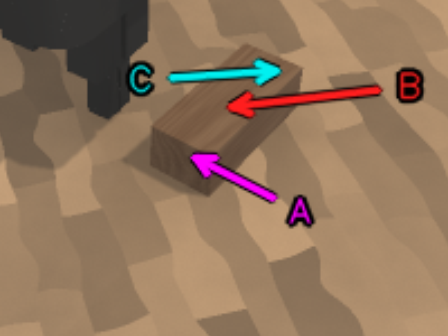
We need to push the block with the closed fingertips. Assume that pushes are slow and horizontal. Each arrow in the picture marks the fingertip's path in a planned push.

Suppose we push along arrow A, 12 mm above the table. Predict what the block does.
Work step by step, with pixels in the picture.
The push goes from (273, 197) to (195, 157).
In the picture, it goes mostly left.
The center of mass is at (227, 115).
The push's line passes below the center of mass.
Pushing left, below the center of mass, turns it clockwise.
Answer: It slides, and turns clockwise by about 20° (seen from above).
